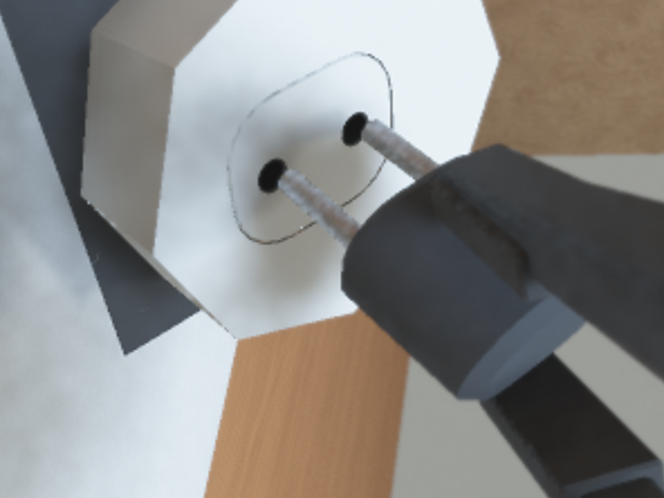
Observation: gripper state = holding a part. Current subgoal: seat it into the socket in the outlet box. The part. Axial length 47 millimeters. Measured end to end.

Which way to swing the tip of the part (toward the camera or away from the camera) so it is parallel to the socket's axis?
Away

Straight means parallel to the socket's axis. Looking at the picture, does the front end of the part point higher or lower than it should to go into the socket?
higher

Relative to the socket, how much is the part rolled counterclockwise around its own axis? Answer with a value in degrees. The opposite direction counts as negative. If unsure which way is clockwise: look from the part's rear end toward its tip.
0

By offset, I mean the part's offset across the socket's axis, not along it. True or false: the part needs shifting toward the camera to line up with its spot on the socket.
False

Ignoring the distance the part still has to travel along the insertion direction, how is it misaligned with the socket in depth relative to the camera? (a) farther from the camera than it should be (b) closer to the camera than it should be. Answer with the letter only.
b

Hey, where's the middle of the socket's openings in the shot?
(314, 152)

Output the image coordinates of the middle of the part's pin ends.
(327, 152)

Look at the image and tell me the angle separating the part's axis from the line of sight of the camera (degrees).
62 degrees

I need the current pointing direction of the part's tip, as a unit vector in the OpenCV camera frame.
[-0.56, -0.65, 0.50]

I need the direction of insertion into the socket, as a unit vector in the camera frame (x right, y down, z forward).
[-0.49, -0.46, 0.74]

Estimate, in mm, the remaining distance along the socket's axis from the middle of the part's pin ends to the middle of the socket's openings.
4.0 mm

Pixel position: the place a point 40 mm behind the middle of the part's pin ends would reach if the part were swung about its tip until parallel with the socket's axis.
(527, 248)

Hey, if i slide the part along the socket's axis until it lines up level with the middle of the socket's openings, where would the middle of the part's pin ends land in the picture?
(312, 145)
